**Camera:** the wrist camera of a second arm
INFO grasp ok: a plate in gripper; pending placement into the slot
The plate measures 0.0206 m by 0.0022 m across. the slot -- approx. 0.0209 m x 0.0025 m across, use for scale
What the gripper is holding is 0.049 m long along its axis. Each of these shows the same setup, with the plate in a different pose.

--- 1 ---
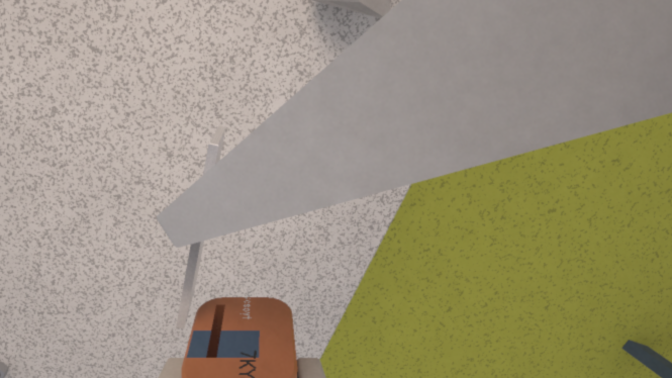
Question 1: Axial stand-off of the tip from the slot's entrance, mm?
0.4 mm

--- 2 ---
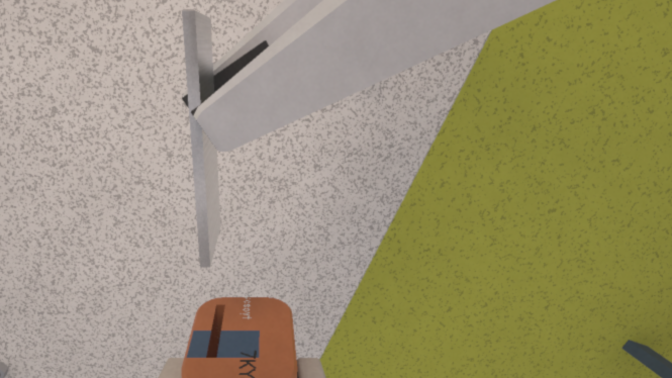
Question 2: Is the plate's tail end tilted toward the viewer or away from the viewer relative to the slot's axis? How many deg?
0 deg
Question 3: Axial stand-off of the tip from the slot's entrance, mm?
23.9 mm

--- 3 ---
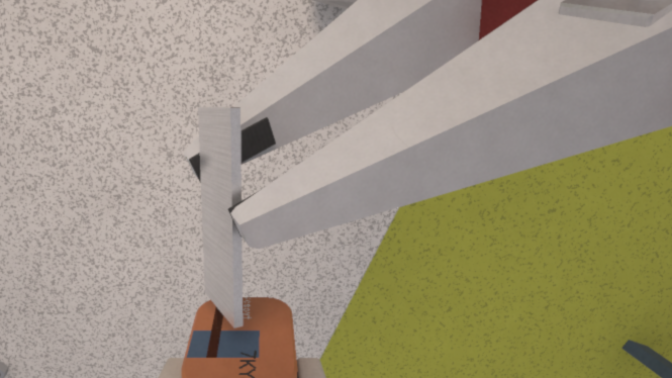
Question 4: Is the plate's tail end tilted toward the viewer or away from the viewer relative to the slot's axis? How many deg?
8 deg away
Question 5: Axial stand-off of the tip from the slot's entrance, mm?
6.3 mm

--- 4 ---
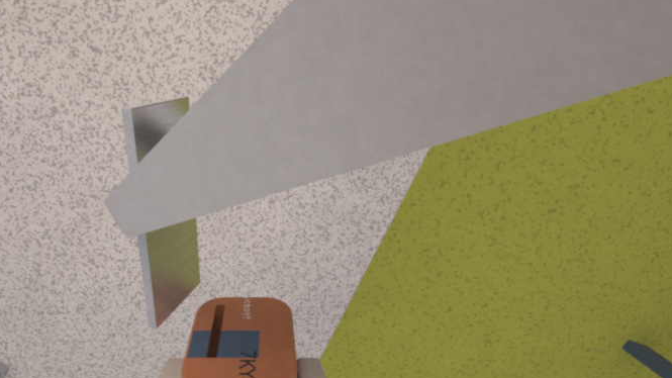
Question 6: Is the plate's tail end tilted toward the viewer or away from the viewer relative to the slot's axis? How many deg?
0 deg
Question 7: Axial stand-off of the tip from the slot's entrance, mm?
7.8 mm

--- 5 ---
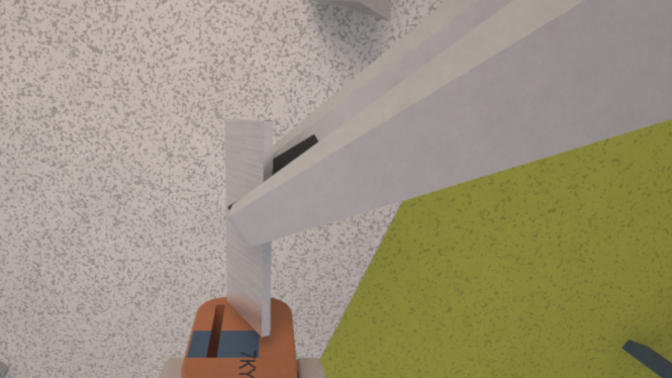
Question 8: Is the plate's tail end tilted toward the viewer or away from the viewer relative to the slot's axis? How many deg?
8 deg away
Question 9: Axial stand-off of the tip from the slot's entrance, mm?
3.6 mm

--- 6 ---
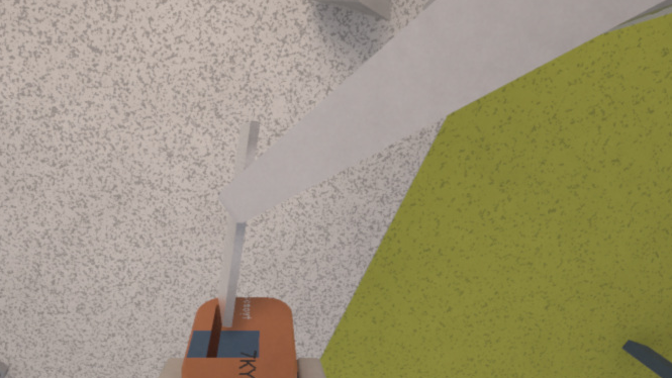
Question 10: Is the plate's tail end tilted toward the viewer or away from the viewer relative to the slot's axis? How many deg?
13 deg away
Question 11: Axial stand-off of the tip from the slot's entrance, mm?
2.5 mm

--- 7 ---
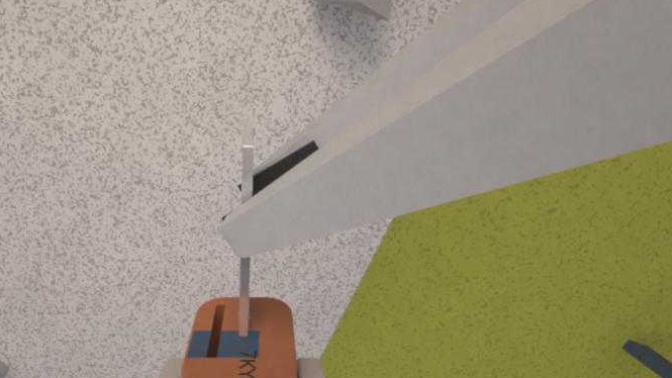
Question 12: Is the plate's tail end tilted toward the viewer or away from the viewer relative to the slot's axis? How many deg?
4 deg toward
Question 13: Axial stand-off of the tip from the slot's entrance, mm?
0.8 mm

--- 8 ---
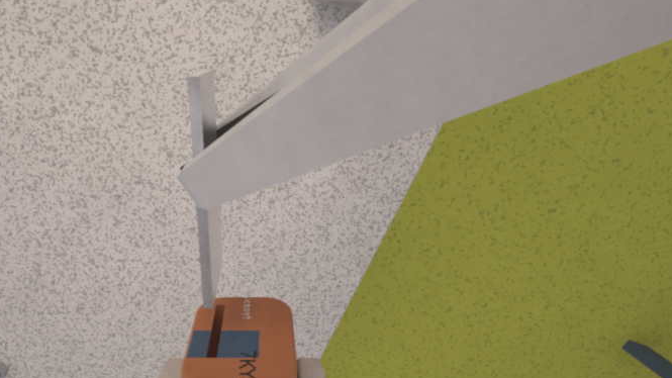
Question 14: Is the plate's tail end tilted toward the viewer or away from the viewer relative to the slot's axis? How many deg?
0 deg
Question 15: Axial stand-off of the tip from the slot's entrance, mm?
13.5 mm
